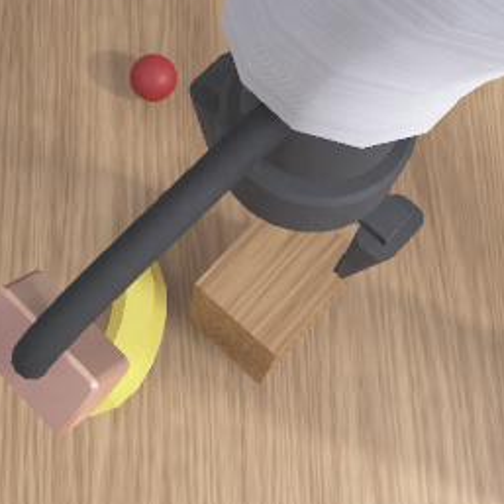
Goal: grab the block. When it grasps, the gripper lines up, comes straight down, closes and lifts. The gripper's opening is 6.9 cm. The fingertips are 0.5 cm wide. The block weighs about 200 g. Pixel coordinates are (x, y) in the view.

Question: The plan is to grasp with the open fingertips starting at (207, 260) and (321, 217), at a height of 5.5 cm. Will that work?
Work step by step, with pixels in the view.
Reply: Way in: clear.
The fingers overlap it by 2.8 cm from their tips.
They meet a corner or a slope.
That's too steep for friction to hold.
Answer: No
